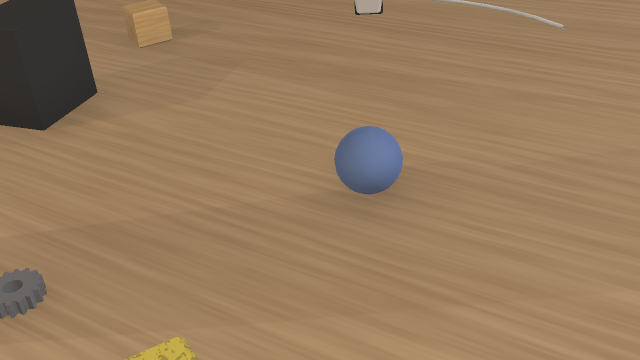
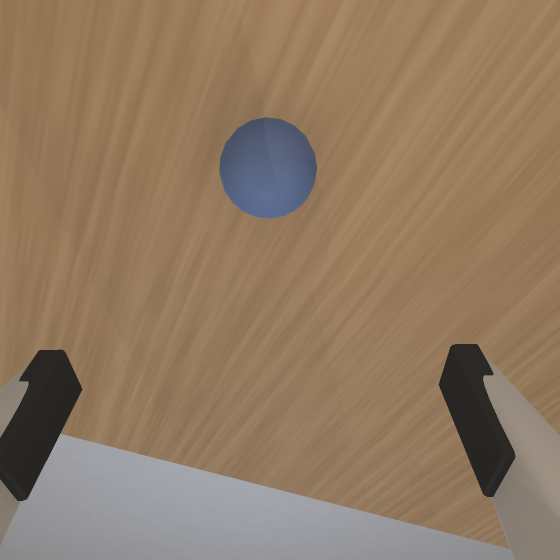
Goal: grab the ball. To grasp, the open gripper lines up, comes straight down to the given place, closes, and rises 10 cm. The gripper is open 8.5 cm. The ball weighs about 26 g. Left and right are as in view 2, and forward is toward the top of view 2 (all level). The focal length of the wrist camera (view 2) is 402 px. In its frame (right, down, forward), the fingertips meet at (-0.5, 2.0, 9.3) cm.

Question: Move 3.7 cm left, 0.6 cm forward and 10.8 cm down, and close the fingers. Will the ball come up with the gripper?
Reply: No

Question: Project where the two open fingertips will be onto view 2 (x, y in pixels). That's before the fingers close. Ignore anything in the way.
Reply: (88, 174) and (280, 171)
